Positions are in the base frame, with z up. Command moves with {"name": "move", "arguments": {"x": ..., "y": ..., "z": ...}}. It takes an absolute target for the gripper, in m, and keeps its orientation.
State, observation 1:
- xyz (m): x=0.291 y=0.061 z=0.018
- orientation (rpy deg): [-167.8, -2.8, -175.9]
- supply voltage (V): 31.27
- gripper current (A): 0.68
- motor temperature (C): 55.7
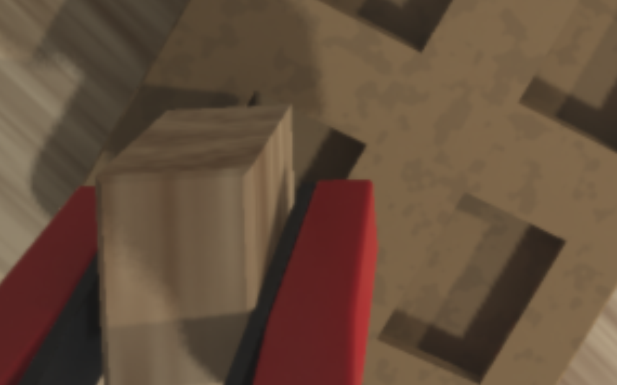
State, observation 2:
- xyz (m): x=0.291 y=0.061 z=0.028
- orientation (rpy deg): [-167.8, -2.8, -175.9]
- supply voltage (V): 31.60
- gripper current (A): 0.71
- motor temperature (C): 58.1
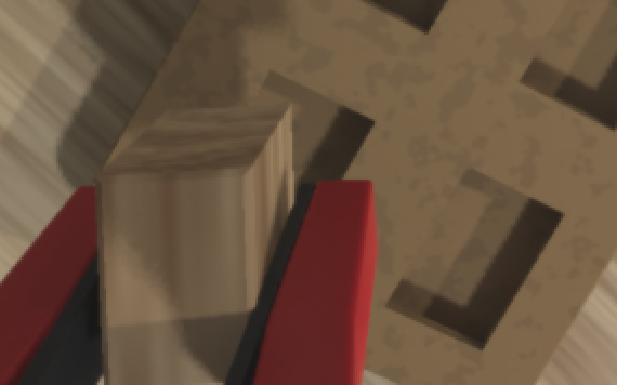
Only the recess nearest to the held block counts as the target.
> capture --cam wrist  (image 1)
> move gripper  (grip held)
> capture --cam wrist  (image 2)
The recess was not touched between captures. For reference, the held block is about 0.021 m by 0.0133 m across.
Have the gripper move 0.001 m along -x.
{"name": "move", "arguments": {"x": 0.290, "y": 0.061, "z": 0.028}}

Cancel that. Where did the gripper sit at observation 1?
x=0.291 y=0.061 z=0.018
